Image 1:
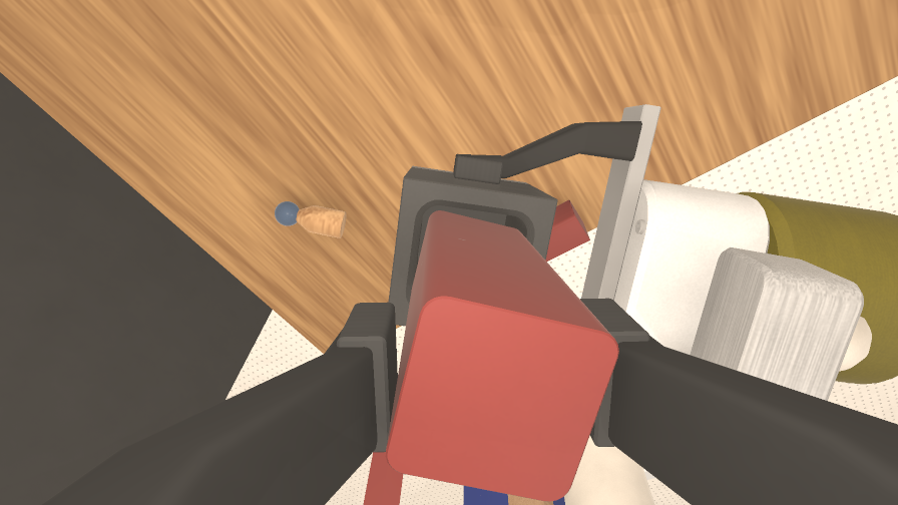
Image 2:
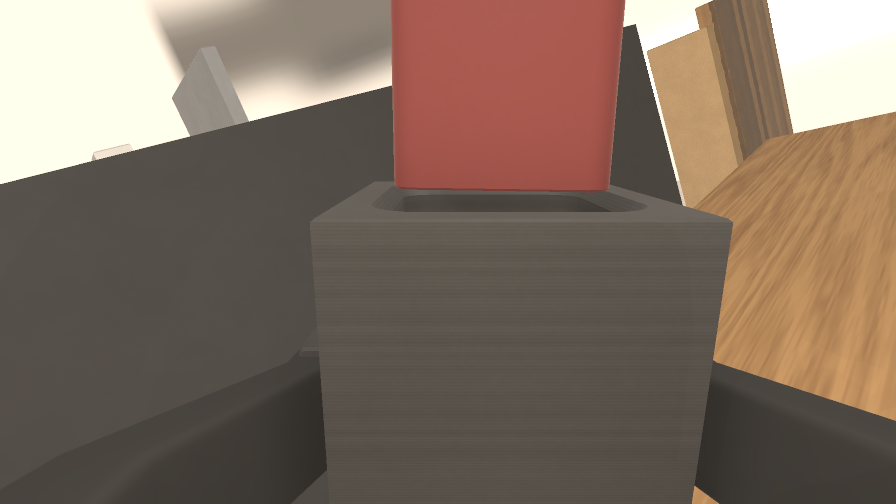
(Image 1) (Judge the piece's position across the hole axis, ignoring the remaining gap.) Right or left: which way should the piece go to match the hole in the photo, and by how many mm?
Right, 0.9 mm
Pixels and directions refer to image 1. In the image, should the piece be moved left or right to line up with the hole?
Right
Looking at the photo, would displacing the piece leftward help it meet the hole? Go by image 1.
No
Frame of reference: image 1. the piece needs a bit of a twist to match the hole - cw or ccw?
ccw
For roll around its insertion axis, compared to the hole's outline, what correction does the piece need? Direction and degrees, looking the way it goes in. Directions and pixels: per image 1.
Counterclockwise 6°
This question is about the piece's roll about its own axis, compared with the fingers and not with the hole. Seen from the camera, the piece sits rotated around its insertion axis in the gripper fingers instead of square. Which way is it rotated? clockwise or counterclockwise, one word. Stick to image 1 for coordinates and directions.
clockwise
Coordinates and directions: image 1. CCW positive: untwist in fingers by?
+15°
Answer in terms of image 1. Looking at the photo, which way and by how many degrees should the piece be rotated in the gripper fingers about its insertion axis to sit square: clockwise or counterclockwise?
counterclockwise, 15°
